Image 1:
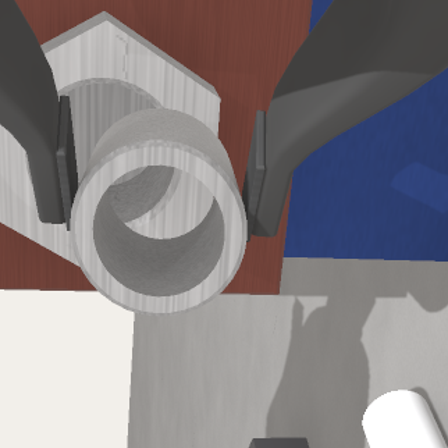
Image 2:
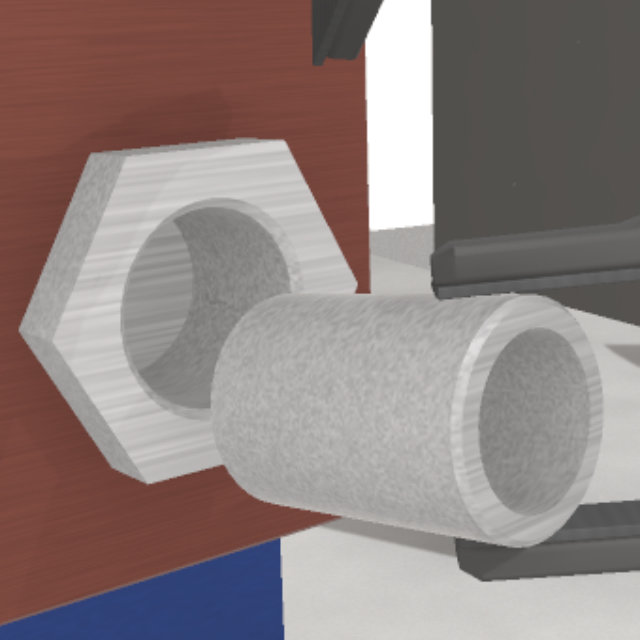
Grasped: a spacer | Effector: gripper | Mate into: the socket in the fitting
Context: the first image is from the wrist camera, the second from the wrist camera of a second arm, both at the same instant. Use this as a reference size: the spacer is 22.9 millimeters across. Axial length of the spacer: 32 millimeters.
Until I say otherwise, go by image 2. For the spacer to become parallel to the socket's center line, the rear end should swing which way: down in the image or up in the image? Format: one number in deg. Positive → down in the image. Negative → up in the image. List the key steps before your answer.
Leading end at [290, 399]
30 mm back along its center line: [521, 420]
If it were straight, that would be at [496, 461]
The difference has a component of 45.9 px up in the image
At about 11.04 px/mm, that's 45.9 / 11.04 = 4.2 mm
Its rear end leans asin(4.2 / 30) = 8° that way, so its leading end points down in the image
=> +8
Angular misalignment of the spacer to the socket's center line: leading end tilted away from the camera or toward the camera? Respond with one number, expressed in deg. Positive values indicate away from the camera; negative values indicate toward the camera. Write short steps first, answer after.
Leading end at [290, 399]
30 mm back along its center line: [521, 420]
If it were straight, that would be at [496, 461]
The difference has a component of 15.9 px away from the camera
At about 7.34 px/mm, that's 15.9 / 7.34 = 2.2 mm
Its rear end leans asin(2.2 / 30) = 4° that way, so its leading end points toward the camera
=> -4
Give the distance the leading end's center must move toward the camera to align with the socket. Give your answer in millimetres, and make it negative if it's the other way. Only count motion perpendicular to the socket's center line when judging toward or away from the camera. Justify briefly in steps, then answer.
Image 2: leading end at [290, 399], socket at [216, 310]
Image 1: leading end at [161, 185], socket at [105, 159]
Let g be the gap along the axis, d the offset away from image 2's camera, and s the offset downward in image 2
s ≈ 7.5 mm
In image 2 it looks 9.9 mm out along the axis: 0.59 g + 0.81 d - 0.03 s = 9.9
In image 1 it looks 4.8 mm out along the axis: 0.29 g - 0.82 d + 0.5 s = 4.8
Solving: g = 12.7 mm, d = 3.2 mm
=> +3.2
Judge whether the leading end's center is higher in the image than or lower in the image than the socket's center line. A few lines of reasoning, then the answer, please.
Leading end at [290, 399], socket at [216, 310]
Gap along the axis ≈ 12.9 mm
Pushed straight in, it lands at [221, 378]
Its miss has a component of 64.3 px down in the image
Scale that way ≈ 8.64 px/mm
Offset = 64.3 / 8.64 = 7.4 mm
=> lower
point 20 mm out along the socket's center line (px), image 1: [111, 199]
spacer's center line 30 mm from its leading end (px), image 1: [159, 229]
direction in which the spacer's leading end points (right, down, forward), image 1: [-0.08, -0.45, 0.89]
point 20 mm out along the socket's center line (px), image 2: [328, 336]
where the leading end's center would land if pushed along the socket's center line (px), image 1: [154, 160]
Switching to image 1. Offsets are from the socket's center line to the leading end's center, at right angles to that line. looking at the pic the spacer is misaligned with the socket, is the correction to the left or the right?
to the left
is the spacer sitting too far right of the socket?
yes
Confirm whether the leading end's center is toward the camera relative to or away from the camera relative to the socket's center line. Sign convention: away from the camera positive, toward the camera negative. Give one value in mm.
+1.8
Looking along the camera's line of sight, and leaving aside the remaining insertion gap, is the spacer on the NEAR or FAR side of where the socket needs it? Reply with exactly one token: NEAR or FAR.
FAR
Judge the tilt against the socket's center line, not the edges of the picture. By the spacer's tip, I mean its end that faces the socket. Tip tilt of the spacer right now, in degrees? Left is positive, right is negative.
-4°
